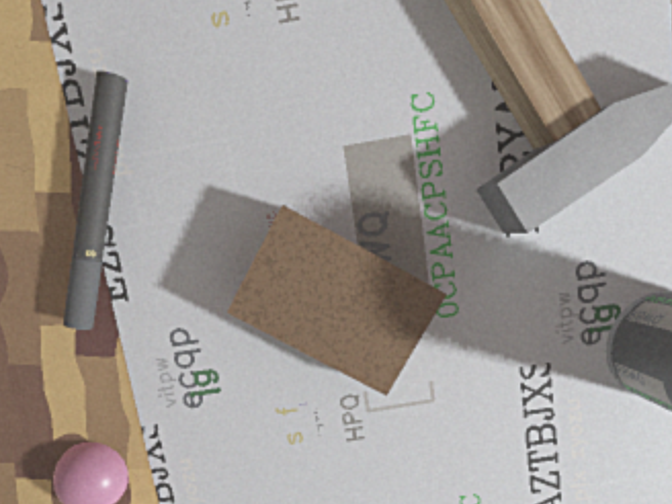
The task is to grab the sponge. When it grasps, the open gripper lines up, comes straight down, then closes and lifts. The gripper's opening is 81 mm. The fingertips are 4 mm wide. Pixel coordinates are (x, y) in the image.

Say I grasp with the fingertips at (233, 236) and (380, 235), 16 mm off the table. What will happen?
It slips out as the fingers close.
